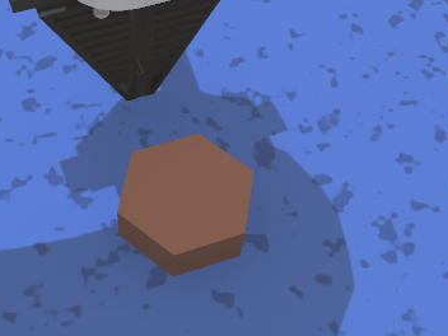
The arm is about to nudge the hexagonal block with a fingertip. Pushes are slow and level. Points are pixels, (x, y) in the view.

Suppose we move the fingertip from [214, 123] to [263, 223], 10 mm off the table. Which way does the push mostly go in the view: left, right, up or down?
down

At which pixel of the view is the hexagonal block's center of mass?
[185, 203]

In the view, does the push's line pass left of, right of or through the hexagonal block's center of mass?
Right of it

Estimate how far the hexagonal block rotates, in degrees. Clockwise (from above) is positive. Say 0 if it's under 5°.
26
